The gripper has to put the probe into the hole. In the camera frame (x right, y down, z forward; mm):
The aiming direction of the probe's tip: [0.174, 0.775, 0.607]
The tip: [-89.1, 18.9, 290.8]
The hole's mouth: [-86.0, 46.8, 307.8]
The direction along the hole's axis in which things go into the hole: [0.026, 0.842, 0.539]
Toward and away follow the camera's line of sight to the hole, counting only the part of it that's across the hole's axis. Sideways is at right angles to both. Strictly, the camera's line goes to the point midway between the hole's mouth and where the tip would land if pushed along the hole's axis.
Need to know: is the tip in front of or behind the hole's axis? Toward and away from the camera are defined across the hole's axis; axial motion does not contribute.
behind
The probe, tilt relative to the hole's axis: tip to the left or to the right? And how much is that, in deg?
right, 9.9°
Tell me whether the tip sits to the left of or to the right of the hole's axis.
left
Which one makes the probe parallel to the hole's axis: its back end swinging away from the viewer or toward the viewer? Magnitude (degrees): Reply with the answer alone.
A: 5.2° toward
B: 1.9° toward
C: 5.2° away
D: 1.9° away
D
